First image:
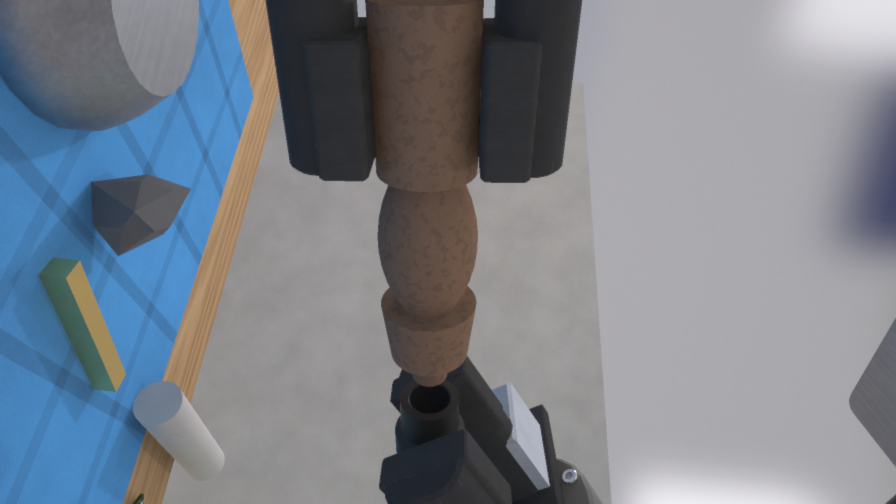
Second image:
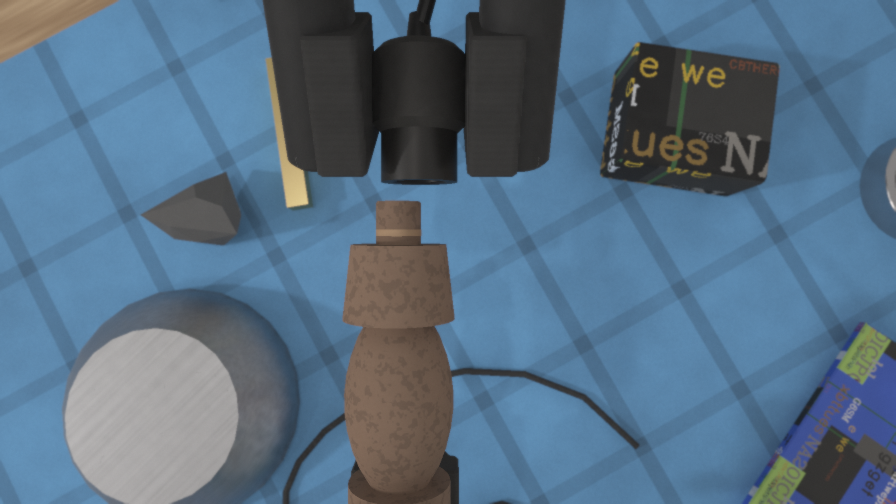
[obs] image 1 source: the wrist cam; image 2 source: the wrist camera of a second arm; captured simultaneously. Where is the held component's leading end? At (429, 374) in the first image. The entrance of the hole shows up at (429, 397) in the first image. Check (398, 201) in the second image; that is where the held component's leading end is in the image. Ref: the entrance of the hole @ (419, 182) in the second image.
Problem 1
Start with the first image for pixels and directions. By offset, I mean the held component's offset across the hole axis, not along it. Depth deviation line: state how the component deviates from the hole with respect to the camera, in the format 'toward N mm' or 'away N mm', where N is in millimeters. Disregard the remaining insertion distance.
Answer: away 3.8 mm
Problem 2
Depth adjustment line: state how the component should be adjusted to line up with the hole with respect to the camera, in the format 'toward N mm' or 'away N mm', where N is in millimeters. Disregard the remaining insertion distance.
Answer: toward 3.8 mm
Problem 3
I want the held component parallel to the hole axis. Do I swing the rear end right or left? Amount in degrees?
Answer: 0.0 degrees
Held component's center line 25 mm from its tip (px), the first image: (428, 287)
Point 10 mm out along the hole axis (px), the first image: (429, 365)
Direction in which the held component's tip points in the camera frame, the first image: [0.00, 0.85, 0.52]
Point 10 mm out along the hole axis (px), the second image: (419, 237)
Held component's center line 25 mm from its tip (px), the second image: (399, 337)
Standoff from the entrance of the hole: 3.5 mm
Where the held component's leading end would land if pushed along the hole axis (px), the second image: (398, 182)
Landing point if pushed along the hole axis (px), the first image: (429, 385)
